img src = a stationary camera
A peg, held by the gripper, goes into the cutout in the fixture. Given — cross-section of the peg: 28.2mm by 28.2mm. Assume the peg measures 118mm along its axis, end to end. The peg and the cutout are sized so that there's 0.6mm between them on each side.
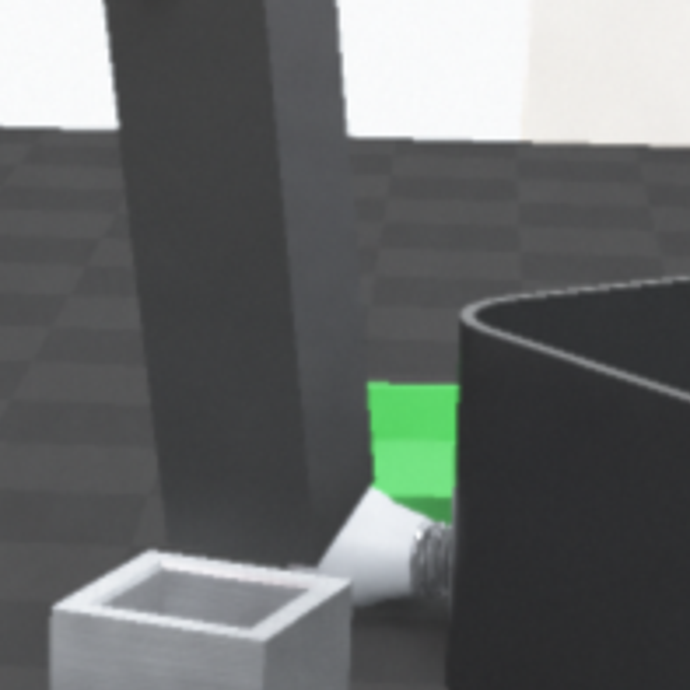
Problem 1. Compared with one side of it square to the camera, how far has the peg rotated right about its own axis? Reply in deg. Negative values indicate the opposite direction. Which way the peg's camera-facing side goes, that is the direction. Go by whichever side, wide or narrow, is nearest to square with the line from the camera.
-26
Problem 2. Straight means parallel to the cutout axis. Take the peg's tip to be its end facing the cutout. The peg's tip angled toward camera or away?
away
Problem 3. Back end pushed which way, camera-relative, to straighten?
Away from the camera.
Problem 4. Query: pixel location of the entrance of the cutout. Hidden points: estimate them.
(204, 594)
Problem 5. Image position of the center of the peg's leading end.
(272, 511)
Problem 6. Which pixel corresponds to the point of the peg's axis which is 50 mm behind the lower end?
(248, 266)
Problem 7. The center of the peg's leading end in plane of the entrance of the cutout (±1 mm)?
no
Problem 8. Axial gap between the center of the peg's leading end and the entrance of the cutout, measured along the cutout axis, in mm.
17 mm
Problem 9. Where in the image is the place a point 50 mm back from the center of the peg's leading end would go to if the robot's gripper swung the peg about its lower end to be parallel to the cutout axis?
(280, 232)
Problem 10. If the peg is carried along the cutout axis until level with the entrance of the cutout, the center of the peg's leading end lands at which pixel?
(269, 601)
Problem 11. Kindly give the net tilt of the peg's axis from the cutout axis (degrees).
20 degrees
